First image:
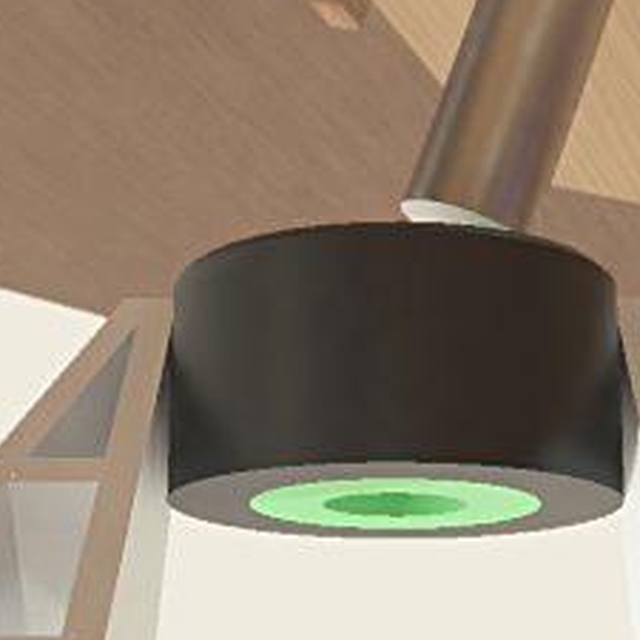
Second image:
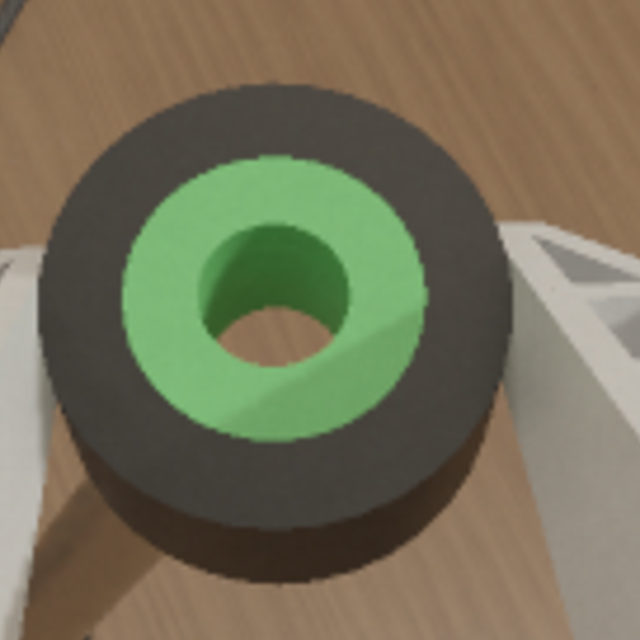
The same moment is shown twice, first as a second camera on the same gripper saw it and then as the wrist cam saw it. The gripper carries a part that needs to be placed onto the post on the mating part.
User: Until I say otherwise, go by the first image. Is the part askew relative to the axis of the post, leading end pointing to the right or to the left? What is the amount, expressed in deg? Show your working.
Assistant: Leading end at (394, 283)
10 mm back along its center line: (394, 420)
If it were straight, that would be at (347, 413)
The difference has a component of 46.9 px to the right
At about 14.22 px/mm, that's 46.9 / 14.22 = 3.3 mm
Its rear end leans asin(3.3 / 10) = 19° that way, so its leading end points to the left
Final answer: 19 degrees left

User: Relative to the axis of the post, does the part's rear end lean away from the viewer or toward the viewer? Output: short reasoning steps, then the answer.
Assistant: If it were straight, the part would be seen about 77° from end-on
It's seen about 74° from end-on
Its rear end leans 77 - 74 = 3° toward the viewer, so its leading end points away from the viewer
Final answer: Toward

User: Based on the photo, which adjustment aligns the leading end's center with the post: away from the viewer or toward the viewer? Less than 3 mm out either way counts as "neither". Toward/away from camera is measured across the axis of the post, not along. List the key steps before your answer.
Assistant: The first image: leading end at (394, 283), post at (464, 228)
The second image: leading end at (276, 373), post at (212, 411)
Let g be the gap along the axis, d the offset away from the first image's camera, and s the offset to the right in the first image
s ≈ -3.3 mm
In the first image it looks 5.4 mm out along the axis: 0.97 g + 0.25 d = 5.4
In the second image it looks 5.3 mm out along the axis: 0.45 g + 0.73 d - 0.52 s = 5.3
Solving: g = 5.1 mm, d = 1.8 mm
Final answer: neither
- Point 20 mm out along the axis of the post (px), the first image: (370, 491)
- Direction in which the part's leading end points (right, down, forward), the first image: [0.01, -0.95, 0.31]
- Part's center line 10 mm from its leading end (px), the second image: (274, 325)
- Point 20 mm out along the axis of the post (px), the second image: (299, 308)
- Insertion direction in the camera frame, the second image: [-0.27, 0.47, 0.84]
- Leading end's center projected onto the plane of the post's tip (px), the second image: (254, 397)
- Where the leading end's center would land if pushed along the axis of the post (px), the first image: (418, 217)

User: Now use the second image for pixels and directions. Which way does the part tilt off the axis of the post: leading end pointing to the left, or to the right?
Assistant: Right

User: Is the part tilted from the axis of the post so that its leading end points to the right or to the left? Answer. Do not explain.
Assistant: Right
